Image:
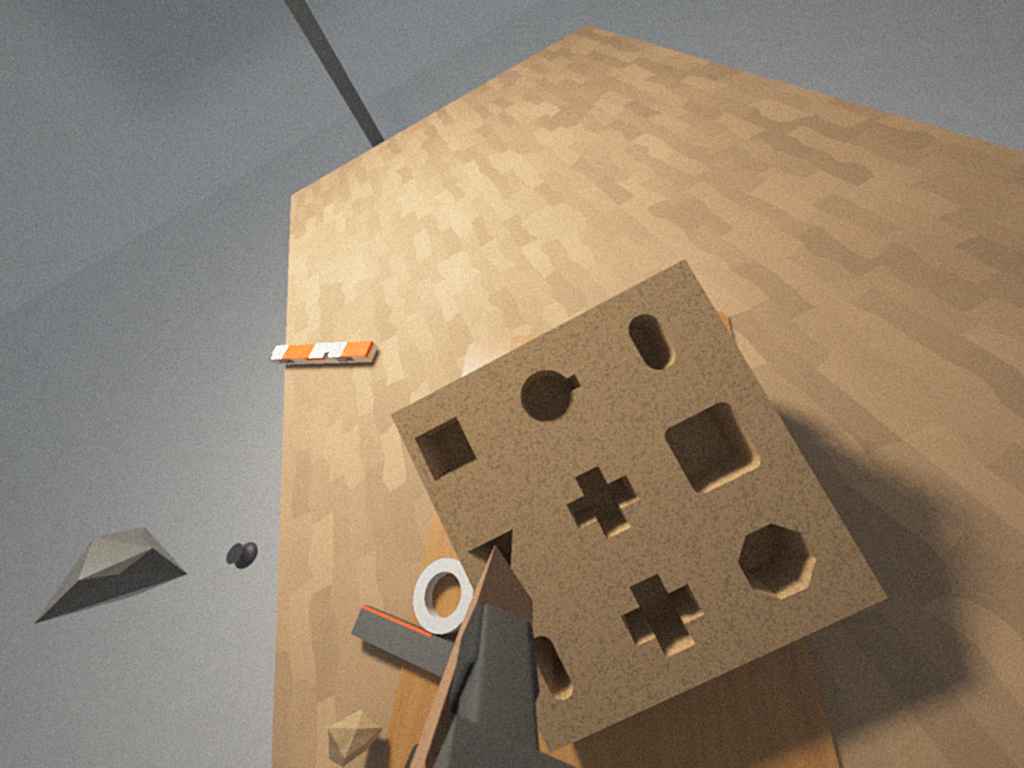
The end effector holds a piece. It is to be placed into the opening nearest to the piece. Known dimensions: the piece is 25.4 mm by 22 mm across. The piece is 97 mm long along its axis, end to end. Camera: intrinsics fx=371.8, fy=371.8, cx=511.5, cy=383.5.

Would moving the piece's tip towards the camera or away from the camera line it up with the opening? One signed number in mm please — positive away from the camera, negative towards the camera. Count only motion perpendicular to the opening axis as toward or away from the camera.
5.6
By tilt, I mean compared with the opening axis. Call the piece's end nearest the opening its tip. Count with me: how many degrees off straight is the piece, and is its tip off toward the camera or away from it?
3 degrees, away from the camera.
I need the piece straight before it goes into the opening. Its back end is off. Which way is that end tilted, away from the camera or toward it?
Toward the camera.
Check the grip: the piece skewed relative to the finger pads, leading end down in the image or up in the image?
down
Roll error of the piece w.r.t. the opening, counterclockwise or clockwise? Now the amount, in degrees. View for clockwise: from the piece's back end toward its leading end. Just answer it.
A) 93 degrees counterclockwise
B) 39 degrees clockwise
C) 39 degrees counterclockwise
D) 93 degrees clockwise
C
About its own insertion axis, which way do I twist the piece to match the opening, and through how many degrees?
Clockwise, through 39 degrees.
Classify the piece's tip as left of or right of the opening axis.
right
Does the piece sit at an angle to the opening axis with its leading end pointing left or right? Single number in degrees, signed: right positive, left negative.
-1
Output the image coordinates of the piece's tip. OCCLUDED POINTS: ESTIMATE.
[499, 582]
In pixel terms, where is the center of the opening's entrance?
[496, 554]
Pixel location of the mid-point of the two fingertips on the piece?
[466, 703]
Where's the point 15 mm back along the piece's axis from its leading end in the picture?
[495, 600]
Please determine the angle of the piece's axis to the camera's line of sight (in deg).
23 degrees
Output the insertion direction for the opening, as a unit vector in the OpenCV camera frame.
[0.10, 0.07, 0.99]
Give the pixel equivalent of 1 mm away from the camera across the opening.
2.0
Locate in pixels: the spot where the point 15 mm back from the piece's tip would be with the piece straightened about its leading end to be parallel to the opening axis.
[493, 602]
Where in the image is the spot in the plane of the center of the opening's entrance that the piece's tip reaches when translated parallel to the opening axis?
[509, 547]
